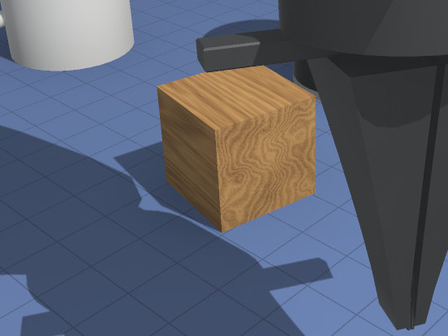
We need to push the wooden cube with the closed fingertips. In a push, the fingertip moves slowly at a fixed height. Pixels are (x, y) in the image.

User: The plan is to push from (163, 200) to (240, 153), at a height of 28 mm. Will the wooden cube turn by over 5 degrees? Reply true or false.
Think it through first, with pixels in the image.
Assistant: In the image, it goes mostly right.
The center of mass is at (237, 140). Projected to the push's height, it's at (237, 135).
The push's line passes below the center of mass.
Pushing right, below the center of mass, turns it counterclockwise.
Answer: true
